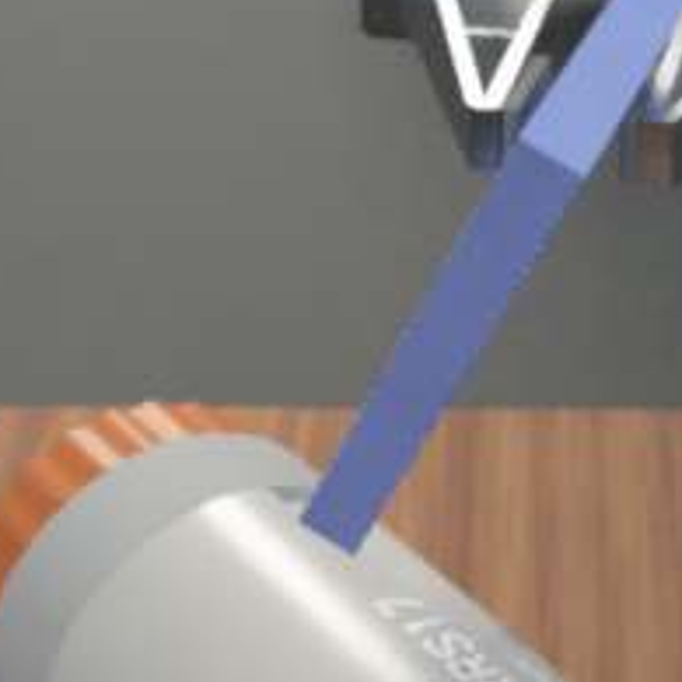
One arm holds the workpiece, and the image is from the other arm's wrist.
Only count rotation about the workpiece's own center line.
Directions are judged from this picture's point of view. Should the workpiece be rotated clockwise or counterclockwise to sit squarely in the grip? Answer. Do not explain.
Counterclockwise
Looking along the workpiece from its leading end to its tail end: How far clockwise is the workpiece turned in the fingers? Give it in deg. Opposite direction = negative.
27.3
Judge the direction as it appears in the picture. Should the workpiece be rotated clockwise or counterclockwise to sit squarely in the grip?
Counterclockwise
